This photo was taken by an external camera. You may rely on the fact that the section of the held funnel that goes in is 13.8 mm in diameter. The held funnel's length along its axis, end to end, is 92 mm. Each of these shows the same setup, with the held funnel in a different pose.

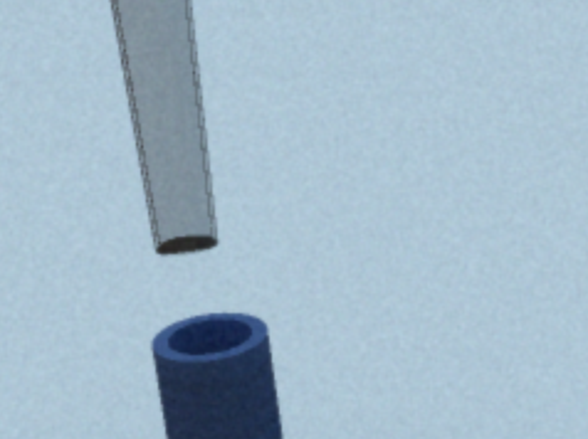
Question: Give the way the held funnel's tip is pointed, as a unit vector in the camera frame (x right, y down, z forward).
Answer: [0.09, 0.96, 0.28]
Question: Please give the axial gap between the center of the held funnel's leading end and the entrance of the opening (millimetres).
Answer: 15.9 mm

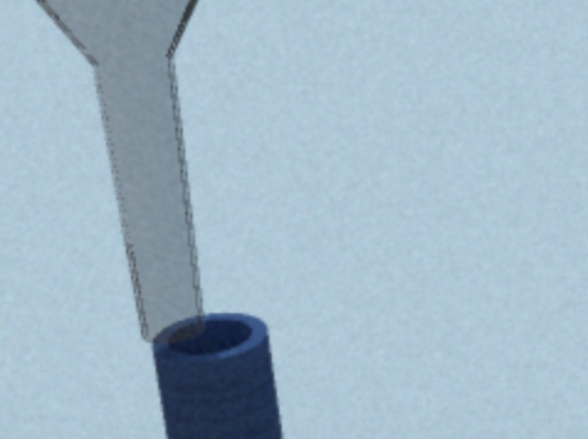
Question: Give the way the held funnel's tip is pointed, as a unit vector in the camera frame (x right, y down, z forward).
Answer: [0.09, 0.95, 0.28]
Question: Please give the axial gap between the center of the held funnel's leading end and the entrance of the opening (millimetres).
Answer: 1.9 mm

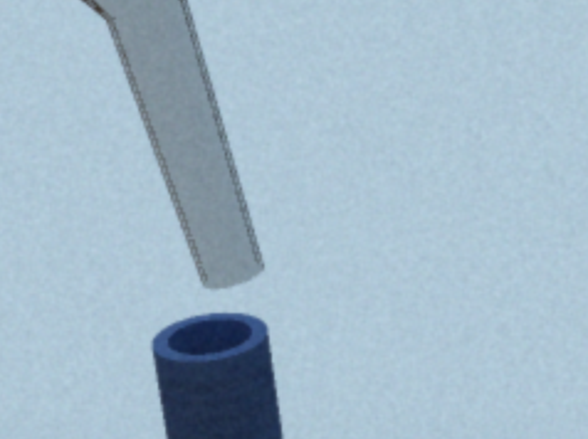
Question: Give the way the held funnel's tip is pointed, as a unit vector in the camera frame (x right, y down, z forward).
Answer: [0.24, 0.91, 0.35]
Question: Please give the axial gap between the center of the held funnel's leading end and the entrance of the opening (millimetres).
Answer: 12.8 mm

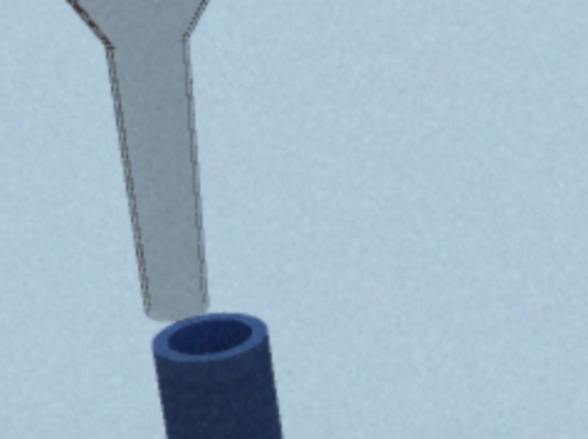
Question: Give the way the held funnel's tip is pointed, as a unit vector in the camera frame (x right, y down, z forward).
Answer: [0.03, 0.91, 0.42]
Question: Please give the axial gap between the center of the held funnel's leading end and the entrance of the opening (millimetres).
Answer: 7.4 mm

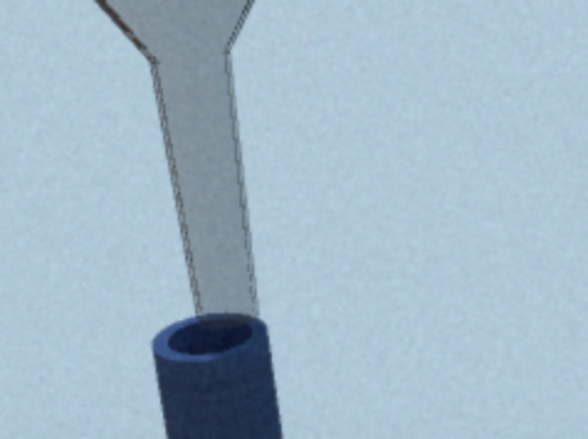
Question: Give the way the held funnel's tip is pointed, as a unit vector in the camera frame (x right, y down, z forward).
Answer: [0.07, 0.91, 0.40]
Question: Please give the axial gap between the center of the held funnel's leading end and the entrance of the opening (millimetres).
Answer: 1.2 mm
